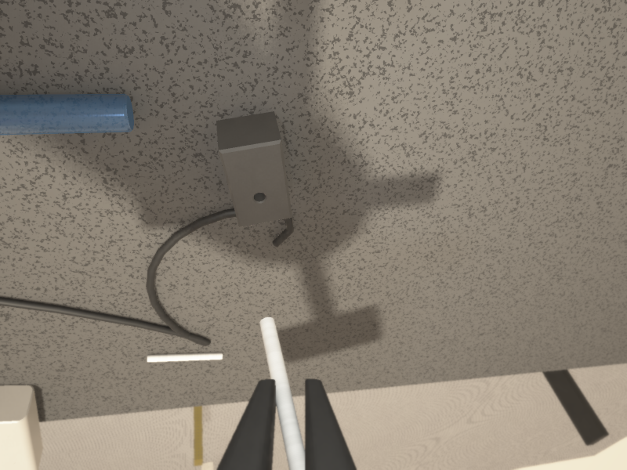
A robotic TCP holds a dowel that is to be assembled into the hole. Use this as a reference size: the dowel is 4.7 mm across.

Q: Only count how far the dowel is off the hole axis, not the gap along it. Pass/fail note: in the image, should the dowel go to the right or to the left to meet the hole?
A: To the right
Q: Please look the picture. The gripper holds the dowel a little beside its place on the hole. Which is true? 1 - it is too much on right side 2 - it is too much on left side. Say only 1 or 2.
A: 2
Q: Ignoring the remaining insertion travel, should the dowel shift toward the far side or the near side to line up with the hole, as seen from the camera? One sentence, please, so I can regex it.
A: It should shift toward the far side.
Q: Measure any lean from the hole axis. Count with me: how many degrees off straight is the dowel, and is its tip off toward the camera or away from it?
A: 4 degrees, away from the camera.
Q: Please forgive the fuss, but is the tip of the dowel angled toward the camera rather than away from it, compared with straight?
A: No
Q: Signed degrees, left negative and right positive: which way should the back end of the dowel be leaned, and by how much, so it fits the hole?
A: -3°
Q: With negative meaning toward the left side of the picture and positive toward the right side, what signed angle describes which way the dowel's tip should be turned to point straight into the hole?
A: +3°
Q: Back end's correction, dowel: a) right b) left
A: b
